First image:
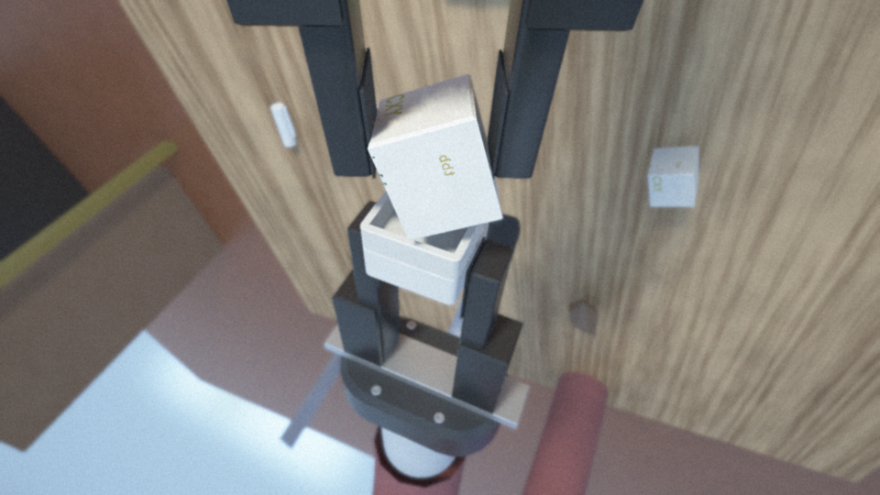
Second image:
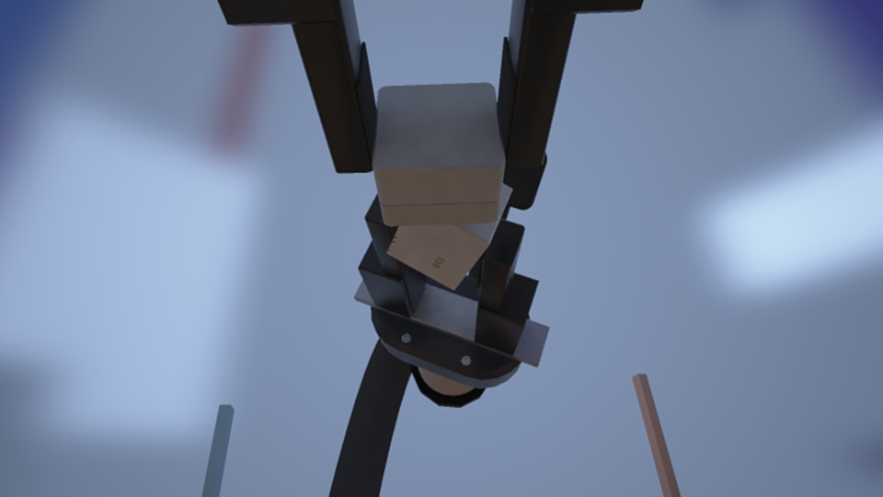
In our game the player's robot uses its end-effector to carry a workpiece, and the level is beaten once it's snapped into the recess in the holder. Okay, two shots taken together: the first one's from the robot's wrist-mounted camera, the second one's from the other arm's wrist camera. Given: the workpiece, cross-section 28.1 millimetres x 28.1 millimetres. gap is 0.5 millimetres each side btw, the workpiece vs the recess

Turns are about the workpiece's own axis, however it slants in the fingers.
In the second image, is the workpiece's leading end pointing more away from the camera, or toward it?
toward

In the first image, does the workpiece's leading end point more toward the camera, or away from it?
away
